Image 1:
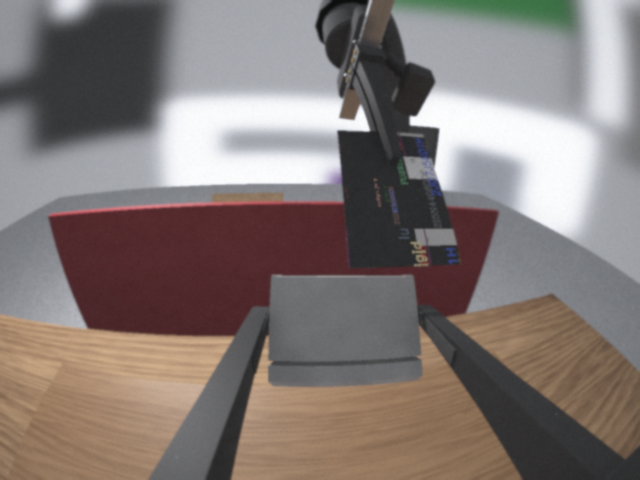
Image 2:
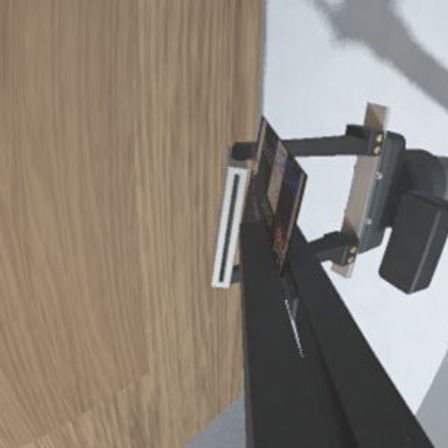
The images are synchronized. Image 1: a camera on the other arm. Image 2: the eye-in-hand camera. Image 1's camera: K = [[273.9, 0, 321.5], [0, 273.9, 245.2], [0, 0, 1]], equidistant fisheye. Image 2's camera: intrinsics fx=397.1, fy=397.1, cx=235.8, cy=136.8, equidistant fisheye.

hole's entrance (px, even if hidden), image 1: (343, 279)
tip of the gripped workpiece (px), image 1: (408, 266)
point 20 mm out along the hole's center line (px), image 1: (341, 238)
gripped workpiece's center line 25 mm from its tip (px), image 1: (400, 217)
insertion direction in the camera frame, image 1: [0.01, 0.90, -0.43]
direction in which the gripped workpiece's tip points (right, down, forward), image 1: [0.03, 0.91, -0.42]
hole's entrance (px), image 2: (228, 231)
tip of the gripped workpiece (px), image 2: (251, 176)
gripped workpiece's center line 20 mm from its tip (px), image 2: (255, 191)
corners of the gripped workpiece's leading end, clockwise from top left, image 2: (260, 118), (263, 118), (241, 229), (239, 229)
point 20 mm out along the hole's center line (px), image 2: (230, 251)
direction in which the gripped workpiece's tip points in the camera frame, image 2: [-0.04, -0.20, 0.98]
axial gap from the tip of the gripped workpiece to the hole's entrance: 4 mm
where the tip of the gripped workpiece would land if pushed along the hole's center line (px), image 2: (250, 173)
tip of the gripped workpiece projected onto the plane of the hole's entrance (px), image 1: (409, 274)
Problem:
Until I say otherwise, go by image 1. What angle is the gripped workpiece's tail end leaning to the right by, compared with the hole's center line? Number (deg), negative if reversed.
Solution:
-1
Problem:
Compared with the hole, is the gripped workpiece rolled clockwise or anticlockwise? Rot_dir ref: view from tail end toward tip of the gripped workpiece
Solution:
clockwise
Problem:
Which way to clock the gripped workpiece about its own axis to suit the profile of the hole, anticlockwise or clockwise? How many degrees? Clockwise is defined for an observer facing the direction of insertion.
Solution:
2 degrees anticlockwise
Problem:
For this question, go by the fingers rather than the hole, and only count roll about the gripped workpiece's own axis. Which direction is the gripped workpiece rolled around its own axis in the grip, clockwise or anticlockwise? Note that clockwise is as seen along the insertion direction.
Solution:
clockwise
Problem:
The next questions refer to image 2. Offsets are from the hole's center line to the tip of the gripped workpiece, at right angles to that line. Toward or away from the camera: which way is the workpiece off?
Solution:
Toward the camera
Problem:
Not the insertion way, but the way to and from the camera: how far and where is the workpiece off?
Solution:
26 mm too close to the camera
